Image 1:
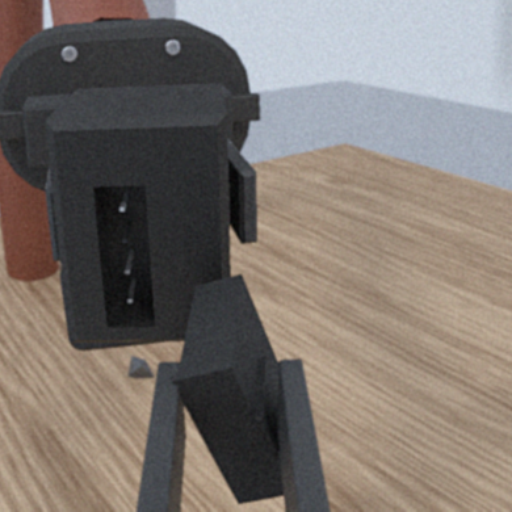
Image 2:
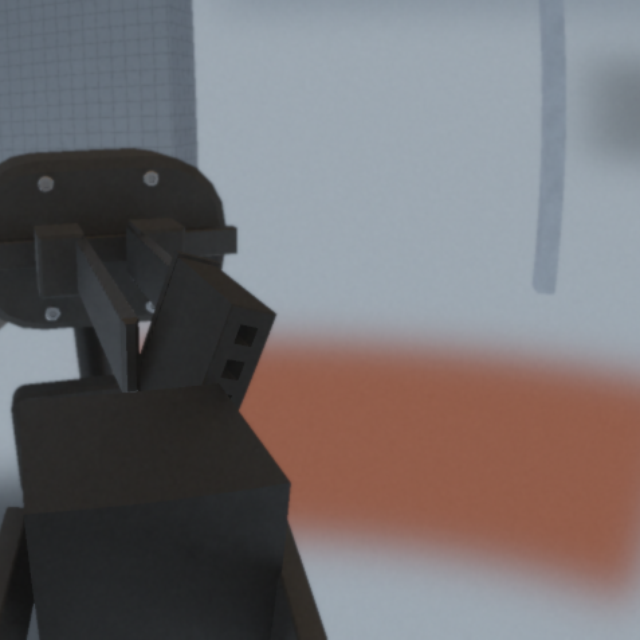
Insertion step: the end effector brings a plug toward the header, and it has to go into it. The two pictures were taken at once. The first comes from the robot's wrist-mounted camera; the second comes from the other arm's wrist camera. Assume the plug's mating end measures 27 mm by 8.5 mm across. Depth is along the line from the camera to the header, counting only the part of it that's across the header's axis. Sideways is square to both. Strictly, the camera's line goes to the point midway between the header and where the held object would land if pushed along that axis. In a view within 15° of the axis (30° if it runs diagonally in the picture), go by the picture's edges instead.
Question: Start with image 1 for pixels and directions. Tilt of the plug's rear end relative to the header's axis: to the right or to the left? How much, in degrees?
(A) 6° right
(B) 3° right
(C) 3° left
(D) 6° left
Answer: D
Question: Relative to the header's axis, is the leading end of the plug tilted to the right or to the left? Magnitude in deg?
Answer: 6° right
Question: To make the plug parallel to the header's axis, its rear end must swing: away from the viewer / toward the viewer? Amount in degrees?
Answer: 5° toward
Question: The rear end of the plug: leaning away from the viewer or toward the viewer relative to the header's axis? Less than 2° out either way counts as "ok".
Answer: Away
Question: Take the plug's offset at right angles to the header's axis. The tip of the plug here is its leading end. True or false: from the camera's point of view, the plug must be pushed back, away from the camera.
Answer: False
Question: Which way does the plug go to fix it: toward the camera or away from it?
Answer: Toward the camera, 14.2 mm.
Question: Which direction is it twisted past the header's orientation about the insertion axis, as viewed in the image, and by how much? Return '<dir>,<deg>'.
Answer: counterclockwise,19
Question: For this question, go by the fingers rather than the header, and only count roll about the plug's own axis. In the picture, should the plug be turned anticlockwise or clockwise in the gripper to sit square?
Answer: clockwise
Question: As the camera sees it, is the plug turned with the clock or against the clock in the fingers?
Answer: against
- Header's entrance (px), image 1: [125, 260]
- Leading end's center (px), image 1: [244, 338]
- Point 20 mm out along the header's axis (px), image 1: [110, 316]
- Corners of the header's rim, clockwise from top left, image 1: [93, 186], [145, 185], [155, 327], [107, 327]
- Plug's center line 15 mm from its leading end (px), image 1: [239, 391]
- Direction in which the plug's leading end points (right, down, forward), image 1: [0.10, -0.32, 0.94]
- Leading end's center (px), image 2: [226, 386]
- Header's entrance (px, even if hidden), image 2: [103, 489]
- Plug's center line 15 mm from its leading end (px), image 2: [194, 348]
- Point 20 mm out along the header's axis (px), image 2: [90, 434]
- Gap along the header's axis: 1.2 mm
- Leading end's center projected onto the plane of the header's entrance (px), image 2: [228, 389]
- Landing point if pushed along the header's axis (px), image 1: [244, 335]
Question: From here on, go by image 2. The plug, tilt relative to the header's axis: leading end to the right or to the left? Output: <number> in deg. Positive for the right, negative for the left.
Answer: 4
